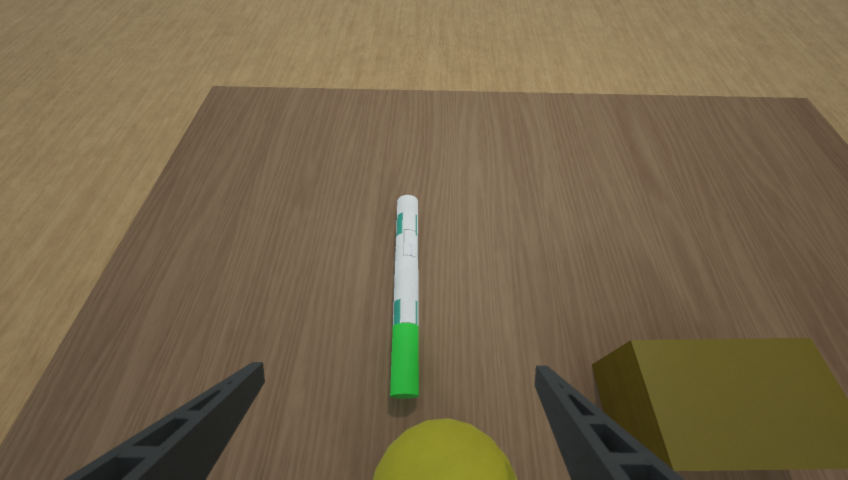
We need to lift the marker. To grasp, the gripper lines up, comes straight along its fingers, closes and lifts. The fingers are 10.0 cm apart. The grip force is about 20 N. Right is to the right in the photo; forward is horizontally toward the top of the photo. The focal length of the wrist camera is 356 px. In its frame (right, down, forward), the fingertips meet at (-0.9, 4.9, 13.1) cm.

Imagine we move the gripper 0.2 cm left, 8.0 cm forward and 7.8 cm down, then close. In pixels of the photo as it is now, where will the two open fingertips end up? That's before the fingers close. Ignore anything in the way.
(333, 274) and (481, 276)

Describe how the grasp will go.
It's held firmly, and lifts cleanly.
